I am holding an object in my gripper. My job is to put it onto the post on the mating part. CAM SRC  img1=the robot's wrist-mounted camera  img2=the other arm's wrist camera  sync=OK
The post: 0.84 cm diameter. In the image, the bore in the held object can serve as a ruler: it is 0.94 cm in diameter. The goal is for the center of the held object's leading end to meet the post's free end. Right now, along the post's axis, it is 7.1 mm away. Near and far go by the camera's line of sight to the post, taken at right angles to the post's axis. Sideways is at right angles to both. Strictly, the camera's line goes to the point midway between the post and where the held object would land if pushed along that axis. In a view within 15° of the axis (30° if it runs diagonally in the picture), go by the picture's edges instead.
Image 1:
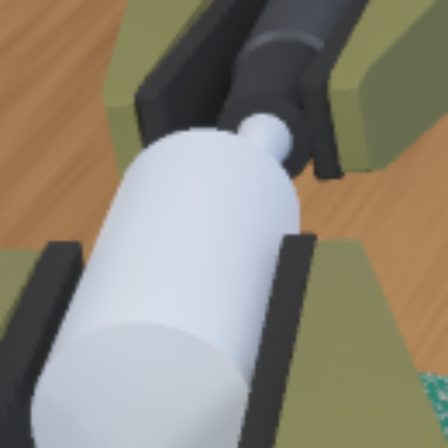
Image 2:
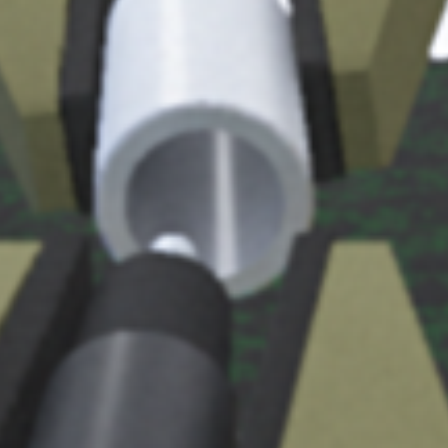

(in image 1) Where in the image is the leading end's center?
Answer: [209, 214]

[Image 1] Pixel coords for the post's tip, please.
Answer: [245, 178]

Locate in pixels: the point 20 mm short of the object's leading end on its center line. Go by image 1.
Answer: [171, 337]

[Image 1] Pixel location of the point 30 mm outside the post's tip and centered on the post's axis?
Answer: [159, 361]

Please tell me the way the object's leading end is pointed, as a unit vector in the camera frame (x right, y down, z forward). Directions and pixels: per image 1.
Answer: [-0.01, -0.41, 0.91]

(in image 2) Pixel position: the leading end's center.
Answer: [205, 205]

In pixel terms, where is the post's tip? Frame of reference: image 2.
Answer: [173, 256]

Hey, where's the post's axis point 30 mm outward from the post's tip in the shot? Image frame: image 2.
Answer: [207, 81]

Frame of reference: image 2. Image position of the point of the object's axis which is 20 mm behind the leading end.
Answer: [201, 94]

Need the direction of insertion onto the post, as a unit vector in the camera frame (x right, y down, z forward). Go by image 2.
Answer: [0.07, 0.40, -0.91]

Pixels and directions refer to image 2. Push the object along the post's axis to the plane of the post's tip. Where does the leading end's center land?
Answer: [196, 251]

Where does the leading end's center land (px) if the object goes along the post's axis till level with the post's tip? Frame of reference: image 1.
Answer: [227, 177]

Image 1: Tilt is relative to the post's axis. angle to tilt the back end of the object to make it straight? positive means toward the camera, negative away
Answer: -2°

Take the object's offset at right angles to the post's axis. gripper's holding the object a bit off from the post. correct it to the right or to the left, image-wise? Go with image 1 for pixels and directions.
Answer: to the right

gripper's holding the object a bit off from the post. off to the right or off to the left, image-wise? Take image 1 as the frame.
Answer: to the left
